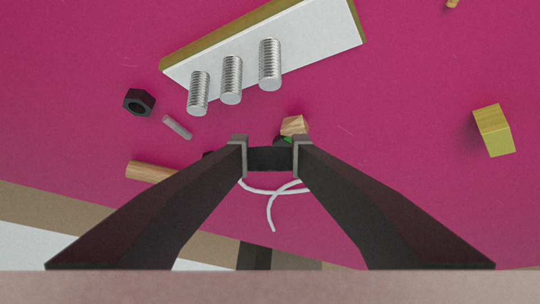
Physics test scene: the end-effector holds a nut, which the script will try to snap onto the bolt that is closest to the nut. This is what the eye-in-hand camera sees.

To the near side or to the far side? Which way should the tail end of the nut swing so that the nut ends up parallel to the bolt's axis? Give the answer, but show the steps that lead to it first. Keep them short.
Leading end at (269, 148)
10 mm back along its center line: (270, 165)
If it were straight, that would be at (270, 164)
The difference has a component of 1.8 px to the far side
At about 0.59 px/mm, that's 1.8 / 0.59 = 3.1 mm
Its tail end leans asin(3.1 / 10) = 18° that way, so its leading end points to the near side
=> Near side
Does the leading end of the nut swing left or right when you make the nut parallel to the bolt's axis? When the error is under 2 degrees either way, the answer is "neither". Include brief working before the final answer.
Leading end at (269, 148)
10 mm back along its center line: (270, 165)
If it were straight, that would be at (270, 164)
The difference has a component of 0.0 px right
At about 1.69 px/mm, that's 0.0 / 1.69 = 0.0 mm
Its tail end leans asin(0.0 / 10) = 0° that way
=> neither
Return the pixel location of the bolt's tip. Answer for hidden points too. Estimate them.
(270, 84)
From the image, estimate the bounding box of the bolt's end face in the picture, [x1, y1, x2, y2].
[259, 78, 280, 91]
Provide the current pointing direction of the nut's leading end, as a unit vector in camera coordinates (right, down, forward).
[0.00, -1.00, 0.10]
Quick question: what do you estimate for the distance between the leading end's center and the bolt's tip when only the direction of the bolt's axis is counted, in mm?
47.1 mm
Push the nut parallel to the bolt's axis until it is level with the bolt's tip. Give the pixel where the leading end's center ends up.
(269, 83)
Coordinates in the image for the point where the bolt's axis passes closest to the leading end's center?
(270, 149)
